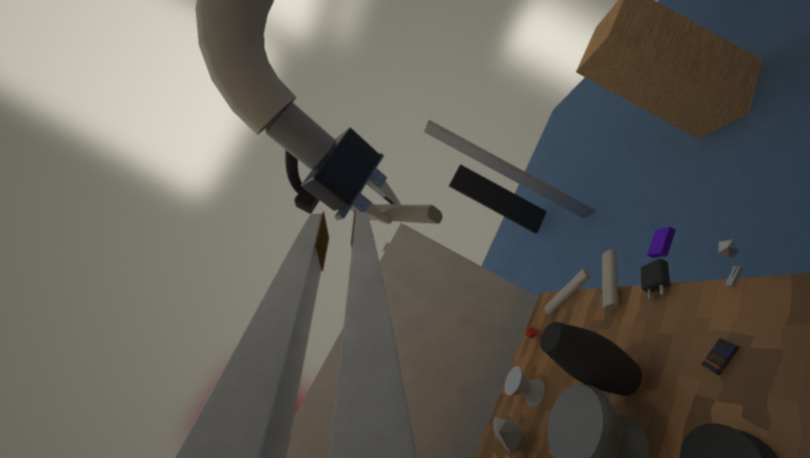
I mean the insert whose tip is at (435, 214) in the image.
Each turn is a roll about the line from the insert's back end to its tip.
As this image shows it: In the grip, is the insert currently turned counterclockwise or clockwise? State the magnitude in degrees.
12 deg counterclockwise

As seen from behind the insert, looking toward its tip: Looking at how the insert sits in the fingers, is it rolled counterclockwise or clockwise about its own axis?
clockwise

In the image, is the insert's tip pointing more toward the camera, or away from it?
toward

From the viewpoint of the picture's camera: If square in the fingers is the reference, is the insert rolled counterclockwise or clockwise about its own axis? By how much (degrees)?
12 deg counterclockwise

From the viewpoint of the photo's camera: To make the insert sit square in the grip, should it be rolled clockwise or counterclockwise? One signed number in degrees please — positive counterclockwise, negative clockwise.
-12
